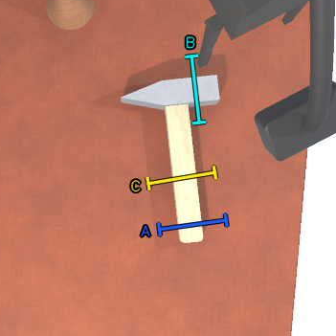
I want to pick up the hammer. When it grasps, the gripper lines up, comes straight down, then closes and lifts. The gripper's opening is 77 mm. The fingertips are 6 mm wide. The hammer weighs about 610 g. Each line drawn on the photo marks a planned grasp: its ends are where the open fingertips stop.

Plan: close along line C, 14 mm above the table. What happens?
It swings in the fingers, since they grip too far from its center of mass.
